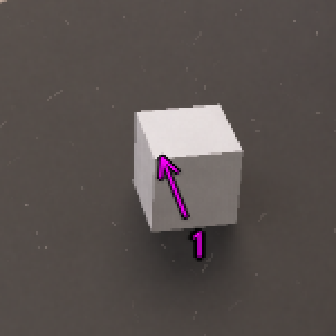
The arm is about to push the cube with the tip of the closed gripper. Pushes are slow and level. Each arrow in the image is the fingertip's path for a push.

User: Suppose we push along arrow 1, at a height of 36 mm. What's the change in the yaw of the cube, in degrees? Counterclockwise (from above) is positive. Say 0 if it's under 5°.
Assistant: -14
